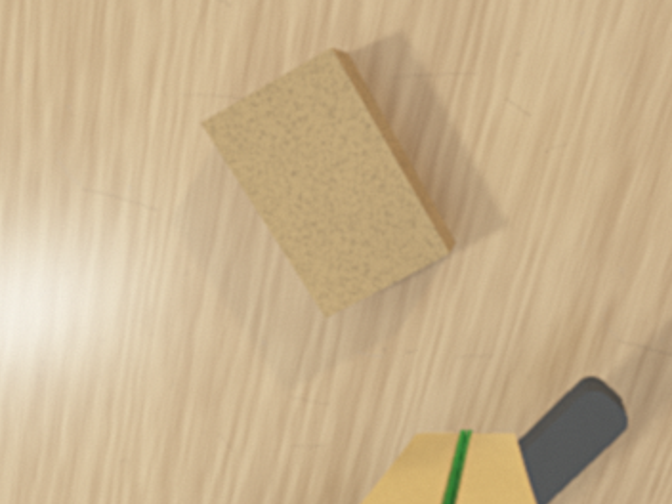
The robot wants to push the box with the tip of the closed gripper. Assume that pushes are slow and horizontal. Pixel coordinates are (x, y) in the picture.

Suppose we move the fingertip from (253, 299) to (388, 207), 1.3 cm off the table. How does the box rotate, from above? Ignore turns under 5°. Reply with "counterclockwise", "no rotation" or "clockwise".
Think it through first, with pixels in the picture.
In the picture, it goes mostly right.
The center of mass is at (337, 186).
The push's line passes below the center of mass.
Pushing right, below the center of mass, turns it counterclockwise.
Answer: counterclockwise
